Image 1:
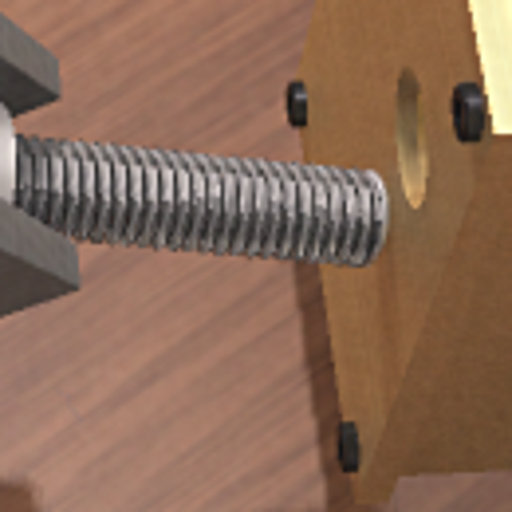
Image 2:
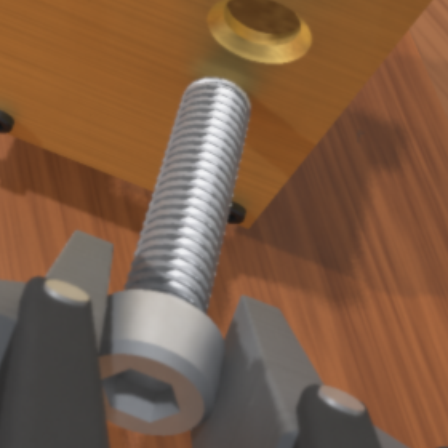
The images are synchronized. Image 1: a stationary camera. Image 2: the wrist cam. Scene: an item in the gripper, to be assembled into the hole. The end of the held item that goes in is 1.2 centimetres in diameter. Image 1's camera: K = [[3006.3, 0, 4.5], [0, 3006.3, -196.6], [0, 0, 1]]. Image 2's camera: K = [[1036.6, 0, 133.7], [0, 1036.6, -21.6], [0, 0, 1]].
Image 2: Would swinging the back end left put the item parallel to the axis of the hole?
yes
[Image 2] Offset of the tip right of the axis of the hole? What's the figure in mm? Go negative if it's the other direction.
-3.0
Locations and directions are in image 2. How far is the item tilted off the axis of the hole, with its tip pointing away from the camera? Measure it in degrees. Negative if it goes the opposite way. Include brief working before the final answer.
If it were straight, the item would be seen about 58° from end-on
It's seen about 42° from end-on
Its back end leans 58 - 42 = 16° closer to the camera, so its tip points farther from the camera
Answer: 16
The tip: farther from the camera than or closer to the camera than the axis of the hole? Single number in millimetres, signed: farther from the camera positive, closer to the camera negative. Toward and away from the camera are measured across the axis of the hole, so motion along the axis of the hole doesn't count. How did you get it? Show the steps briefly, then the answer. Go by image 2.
Image 2: tip at (217, 102), hole at (258, 30)
Image 1: tip at (369, 219), hole at (411, 136)
Let g be the gap along the axis, d the offset away from image 2's camera, and s the offset to the right in image 2
s ≈ -3.0 mm
In image 2 it looks 13.7 mm out along the axis: 0.8 g + 0.59 d + 0.01 s = 13.7
In image 1 it looks 9.5 mm across the axis (down is positive): 0.58 d + 0.82 s = 9.5
Solving: g = 2.0 mm, d = 20.6 mm
Answer: 20.6
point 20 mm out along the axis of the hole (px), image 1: (236, 144)
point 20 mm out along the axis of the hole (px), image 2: (226, 139)
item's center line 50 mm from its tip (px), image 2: (152, 351)
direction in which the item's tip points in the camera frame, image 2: [0.23, -0.55, 0.80]
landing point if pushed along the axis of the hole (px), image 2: (219, 94)
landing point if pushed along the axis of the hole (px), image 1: (383, 218)
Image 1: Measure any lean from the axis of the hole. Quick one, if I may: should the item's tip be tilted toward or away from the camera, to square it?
Toward
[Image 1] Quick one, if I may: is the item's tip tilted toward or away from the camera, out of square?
Away
